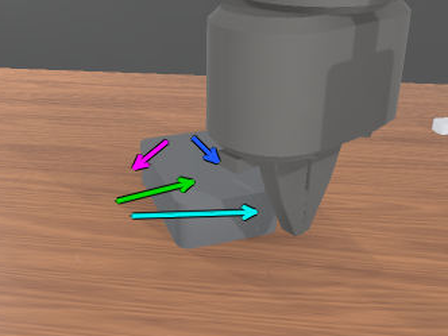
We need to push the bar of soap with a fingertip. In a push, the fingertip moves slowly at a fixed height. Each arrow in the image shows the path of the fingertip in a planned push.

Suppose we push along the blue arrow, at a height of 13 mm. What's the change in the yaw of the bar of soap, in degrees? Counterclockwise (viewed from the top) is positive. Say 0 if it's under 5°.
-8
